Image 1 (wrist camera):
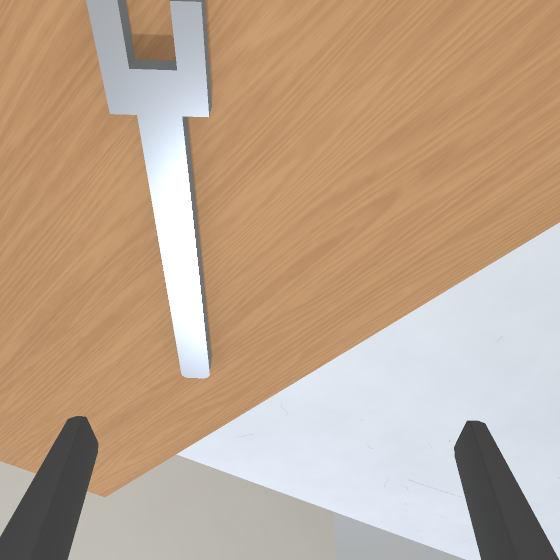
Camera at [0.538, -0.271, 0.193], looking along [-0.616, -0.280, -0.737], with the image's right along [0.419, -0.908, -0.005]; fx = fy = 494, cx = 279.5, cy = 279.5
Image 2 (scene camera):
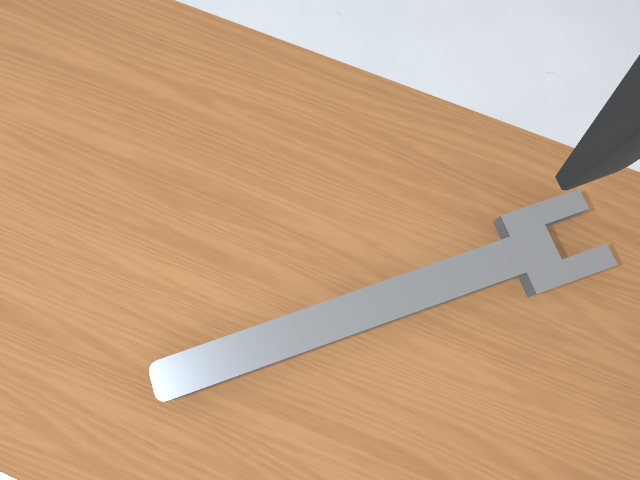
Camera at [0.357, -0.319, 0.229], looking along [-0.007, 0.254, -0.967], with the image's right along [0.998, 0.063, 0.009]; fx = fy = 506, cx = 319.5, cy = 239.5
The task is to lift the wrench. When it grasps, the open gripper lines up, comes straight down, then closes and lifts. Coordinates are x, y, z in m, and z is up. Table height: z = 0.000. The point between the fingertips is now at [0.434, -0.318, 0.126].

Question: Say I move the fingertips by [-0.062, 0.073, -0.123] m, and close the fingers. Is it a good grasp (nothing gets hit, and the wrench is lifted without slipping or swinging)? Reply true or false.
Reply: false
